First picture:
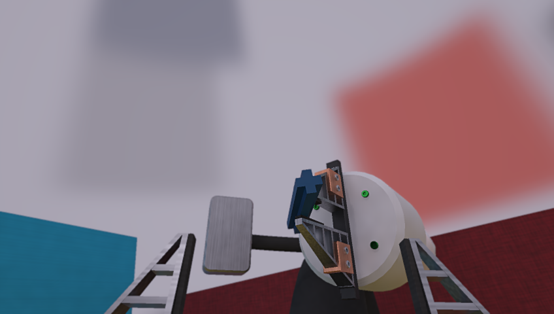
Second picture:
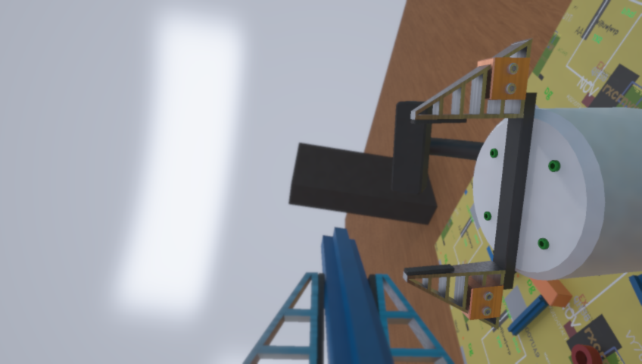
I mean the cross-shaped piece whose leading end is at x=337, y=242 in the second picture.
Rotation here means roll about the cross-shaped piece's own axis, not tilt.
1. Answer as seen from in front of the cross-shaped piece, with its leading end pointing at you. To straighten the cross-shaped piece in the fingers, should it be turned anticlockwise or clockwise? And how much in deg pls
clockwise, 7°
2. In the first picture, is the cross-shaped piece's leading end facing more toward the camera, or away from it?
toward
